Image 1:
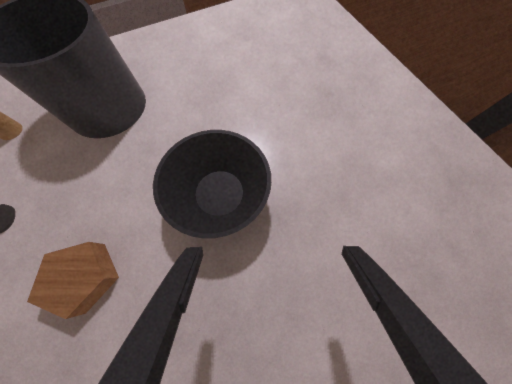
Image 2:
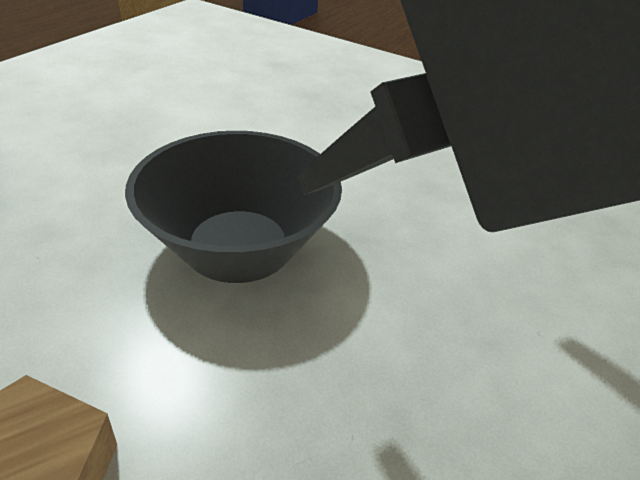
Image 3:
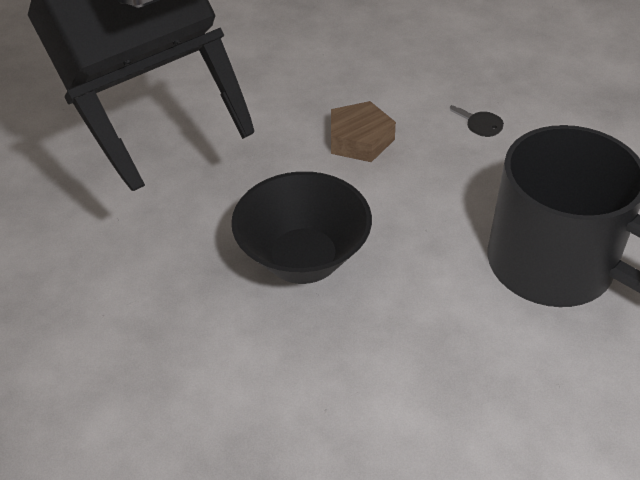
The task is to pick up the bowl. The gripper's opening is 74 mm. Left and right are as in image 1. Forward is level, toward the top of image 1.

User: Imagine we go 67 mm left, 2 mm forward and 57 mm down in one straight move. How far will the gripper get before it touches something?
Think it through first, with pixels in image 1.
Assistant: Path of the gripper's tip: (272, 250) to (182, 252)
Height above the table: 69 mm to 13 mm
Nothing is in the way.
Answer: All the way
